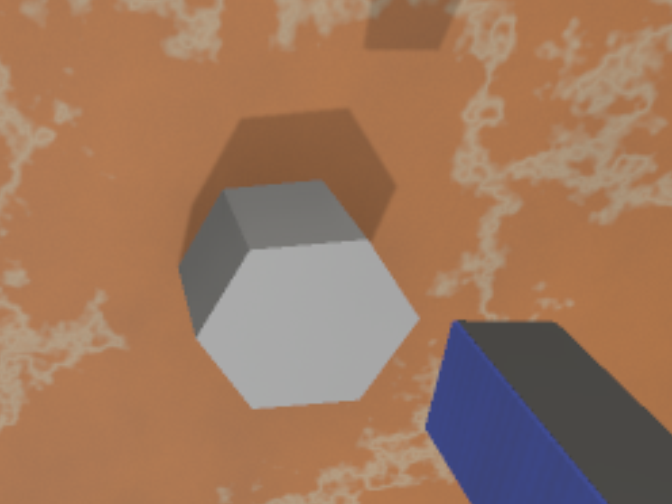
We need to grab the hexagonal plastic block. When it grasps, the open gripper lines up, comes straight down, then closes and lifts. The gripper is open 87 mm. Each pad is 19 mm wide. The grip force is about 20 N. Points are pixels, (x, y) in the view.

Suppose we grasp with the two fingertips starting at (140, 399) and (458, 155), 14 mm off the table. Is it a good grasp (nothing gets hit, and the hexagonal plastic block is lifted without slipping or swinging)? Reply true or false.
true
